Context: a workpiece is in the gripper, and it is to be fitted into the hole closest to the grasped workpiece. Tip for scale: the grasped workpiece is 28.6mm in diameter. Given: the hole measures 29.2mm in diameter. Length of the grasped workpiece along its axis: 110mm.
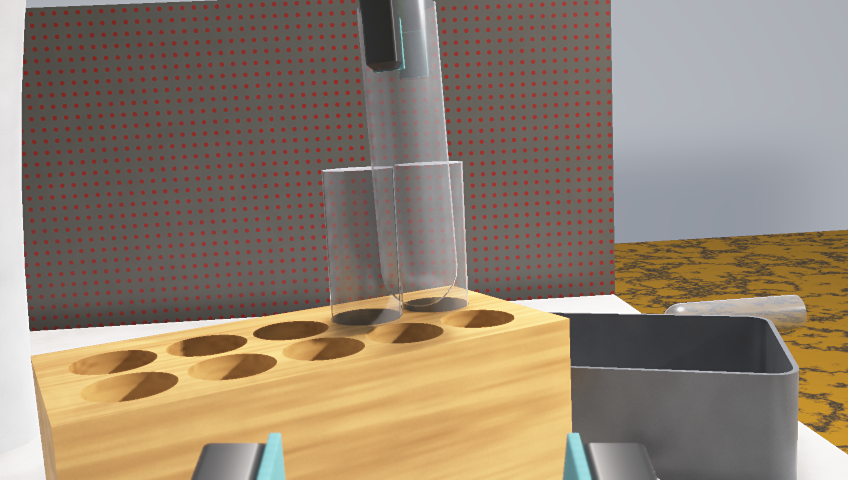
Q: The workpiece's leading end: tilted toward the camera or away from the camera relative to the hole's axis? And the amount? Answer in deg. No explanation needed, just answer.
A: Toward, 2.7 degrees
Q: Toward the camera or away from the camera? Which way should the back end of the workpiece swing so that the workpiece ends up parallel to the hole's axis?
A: Toward
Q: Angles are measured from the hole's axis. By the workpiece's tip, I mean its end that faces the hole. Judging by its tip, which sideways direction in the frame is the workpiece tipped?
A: Right
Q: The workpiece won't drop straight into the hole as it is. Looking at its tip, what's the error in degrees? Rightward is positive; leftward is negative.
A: +2.1°
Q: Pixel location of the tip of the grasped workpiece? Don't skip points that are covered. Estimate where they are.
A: (422, 305)
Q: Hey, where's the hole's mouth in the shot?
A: (404, 332)
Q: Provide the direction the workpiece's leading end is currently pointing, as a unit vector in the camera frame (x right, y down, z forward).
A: [0.09, 0.99, 0.10]
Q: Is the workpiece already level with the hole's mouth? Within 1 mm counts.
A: No
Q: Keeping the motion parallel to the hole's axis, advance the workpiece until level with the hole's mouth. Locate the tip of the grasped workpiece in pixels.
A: (423, 329)
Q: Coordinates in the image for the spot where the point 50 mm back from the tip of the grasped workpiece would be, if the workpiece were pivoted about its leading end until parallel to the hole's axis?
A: (415, 171)
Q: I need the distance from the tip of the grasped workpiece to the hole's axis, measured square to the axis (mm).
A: 7.6 mm
